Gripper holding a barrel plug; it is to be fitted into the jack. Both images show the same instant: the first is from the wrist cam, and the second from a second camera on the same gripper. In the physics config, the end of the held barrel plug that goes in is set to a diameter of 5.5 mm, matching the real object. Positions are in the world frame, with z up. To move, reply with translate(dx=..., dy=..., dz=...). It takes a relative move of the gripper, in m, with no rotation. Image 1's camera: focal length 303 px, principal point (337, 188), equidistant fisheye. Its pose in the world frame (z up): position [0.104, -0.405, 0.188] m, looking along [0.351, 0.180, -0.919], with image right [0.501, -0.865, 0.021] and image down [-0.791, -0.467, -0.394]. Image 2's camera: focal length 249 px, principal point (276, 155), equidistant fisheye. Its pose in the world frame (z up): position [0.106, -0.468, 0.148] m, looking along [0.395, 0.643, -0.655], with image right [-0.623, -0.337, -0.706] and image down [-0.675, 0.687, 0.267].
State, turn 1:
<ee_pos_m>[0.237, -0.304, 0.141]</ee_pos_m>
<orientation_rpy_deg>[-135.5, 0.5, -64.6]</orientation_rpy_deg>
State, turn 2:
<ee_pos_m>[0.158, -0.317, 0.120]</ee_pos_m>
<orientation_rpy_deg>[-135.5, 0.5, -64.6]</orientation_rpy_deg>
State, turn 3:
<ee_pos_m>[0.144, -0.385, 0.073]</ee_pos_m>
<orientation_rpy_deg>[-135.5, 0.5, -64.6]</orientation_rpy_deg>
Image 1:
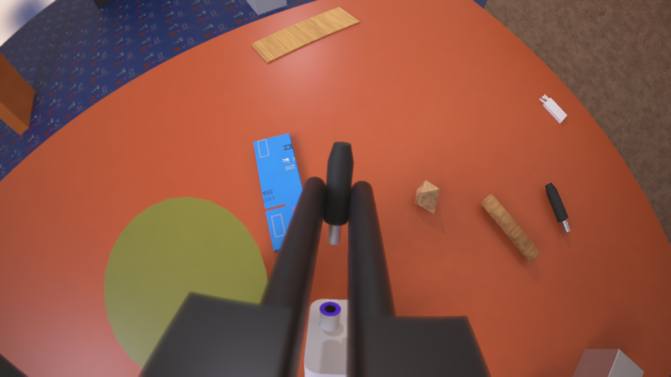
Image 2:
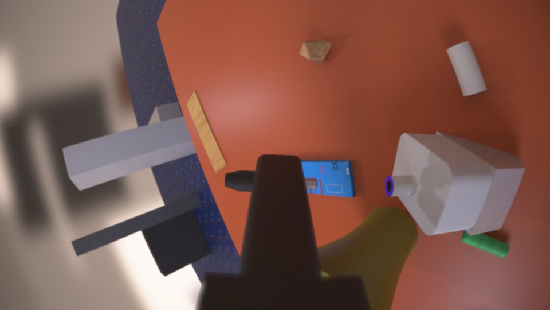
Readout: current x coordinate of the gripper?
0.144

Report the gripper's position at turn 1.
[0.237, -0.304, 0.141]

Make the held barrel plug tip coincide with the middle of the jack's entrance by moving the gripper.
translate(dx=-0.025, dy=-0.013, dz=-0.023)
